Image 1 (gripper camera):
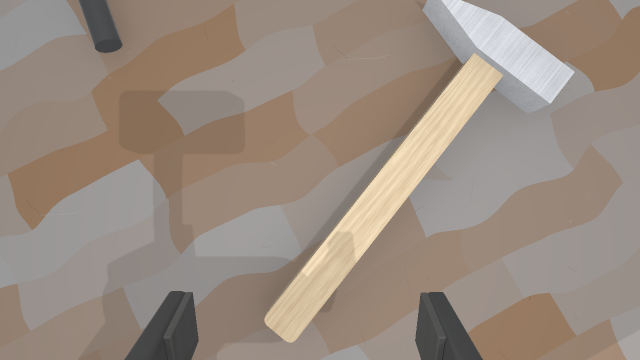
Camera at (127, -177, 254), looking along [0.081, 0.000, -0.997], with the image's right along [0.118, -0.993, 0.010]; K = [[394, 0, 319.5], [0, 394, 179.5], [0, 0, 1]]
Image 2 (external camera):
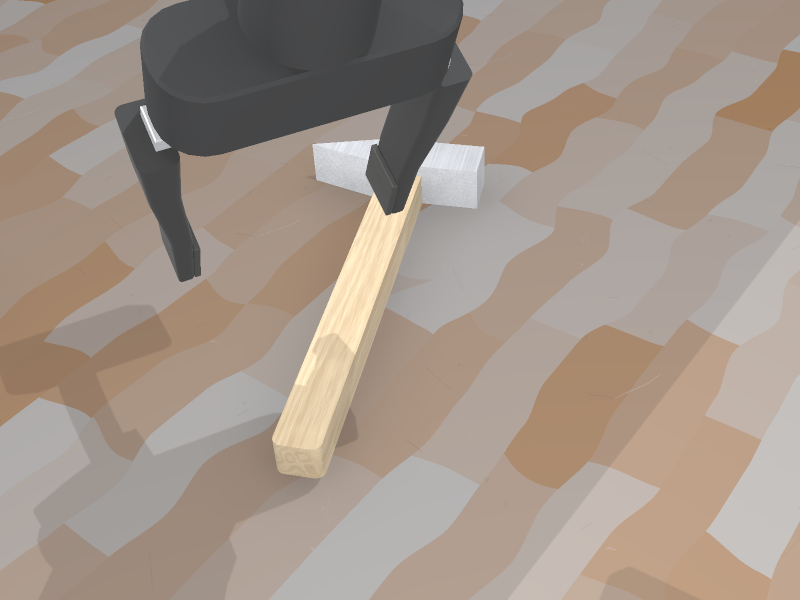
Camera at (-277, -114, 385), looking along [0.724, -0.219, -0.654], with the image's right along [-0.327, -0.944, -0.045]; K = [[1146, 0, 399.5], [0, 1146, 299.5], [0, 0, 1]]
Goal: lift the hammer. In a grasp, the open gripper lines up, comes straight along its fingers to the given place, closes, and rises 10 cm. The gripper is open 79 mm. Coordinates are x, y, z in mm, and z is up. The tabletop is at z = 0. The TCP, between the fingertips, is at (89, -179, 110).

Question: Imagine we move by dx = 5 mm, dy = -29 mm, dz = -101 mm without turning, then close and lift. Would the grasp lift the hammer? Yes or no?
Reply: No
